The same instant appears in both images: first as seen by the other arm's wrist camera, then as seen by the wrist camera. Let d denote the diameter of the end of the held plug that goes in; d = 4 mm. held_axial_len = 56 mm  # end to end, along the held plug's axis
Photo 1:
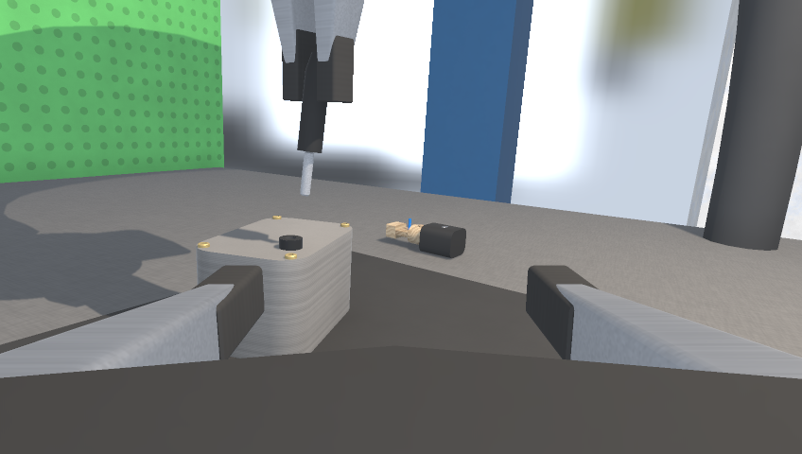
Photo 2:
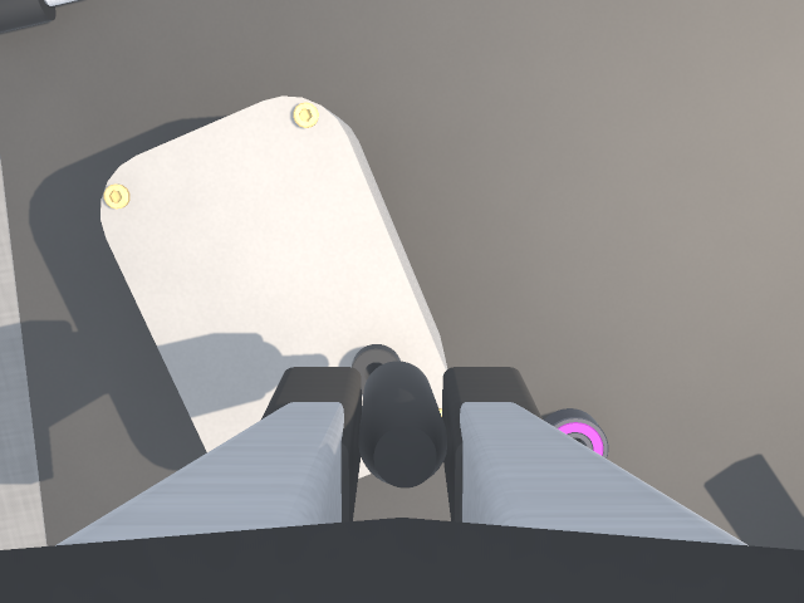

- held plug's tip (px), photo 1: (304, 195)
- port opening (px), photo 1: (290, 237)
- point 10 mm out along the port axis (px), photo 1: (291, 214)
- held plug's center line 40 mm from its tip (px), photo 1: (315, 96)
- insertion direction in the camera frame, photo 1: [-0.06, 0.97, 0.22]
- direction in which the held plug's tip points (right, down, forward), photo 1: [-0.14, 0.98, 0.16]
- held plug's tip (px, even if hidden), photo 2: (395, 376)
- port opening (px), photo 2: (376, 373)
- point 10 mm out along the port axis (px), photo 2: (374, 387)
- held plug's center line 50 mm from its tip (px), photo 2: (403, 443)
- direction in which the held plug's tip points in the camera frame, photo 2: [-0.03, -0.06, 1.00]
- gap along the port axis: 18.1 mm
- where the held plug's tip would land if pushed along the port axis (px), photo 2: (395, 353)
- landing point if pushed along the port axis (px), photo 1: (304, 237)
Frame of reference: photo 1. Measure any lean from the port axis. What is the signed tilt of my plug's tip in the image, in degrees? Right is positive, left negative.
-5°
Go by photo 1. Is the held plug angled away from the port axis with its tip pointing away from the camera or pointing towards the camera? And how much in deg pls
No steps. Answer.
towards, 3°
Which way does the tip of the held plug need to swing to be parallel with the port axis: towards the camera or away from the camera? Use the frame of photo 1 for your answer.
away
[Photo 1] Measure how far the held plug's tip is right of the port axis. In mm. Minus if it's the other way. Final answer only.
+5.5
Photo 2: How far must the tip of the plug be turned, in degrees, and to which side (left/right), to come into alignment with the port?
2 degrees, right
